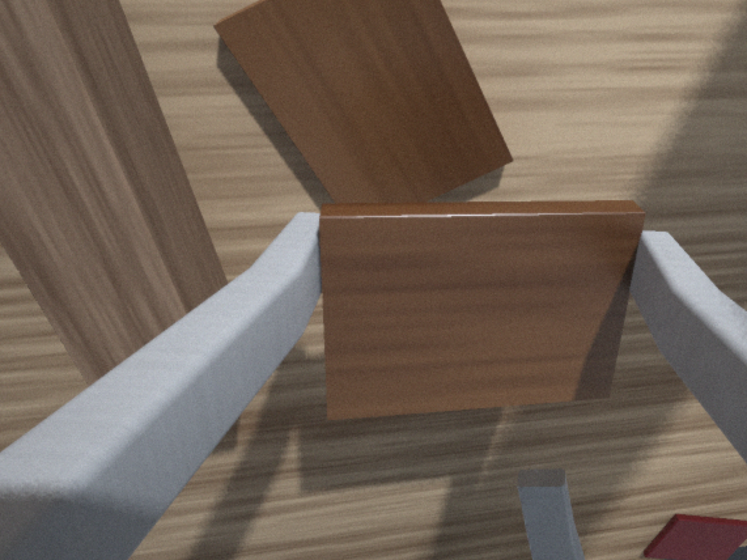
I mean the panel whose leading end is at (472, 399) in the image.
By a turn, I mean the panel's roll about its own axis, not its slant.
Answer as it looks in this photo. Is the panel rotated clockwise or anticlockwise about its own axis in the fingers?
anticlockwise

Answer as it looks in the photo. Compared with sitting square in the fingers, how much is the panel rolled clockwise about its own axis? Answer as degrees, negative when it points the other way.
-9
